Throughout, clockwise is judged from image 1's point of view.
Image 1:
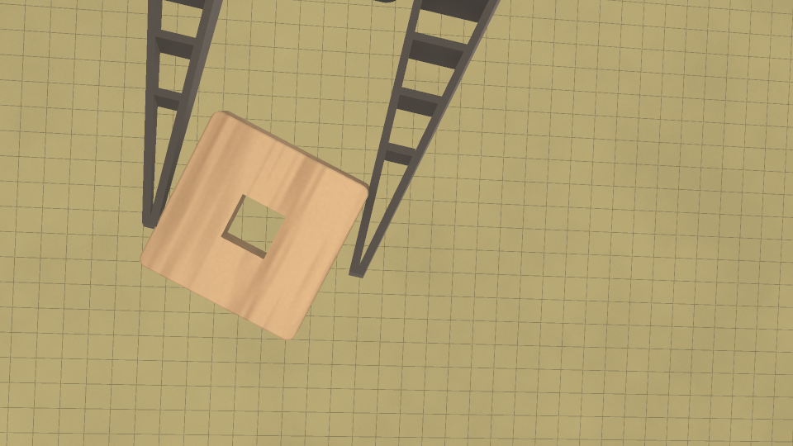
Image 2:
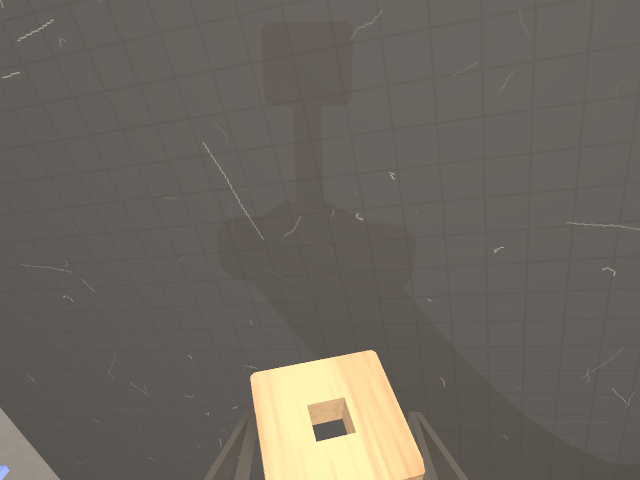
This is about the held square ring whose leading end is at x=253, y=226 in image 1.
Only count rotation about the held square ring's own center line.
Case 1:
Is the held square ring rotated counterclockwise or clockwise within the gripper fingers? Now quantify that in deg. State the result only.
14° clockwise

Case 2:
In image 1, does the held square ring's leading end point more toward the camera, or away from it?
toward

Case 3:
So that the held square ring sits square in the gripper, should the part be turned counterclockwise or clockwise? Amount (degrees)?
14° counterclockwise
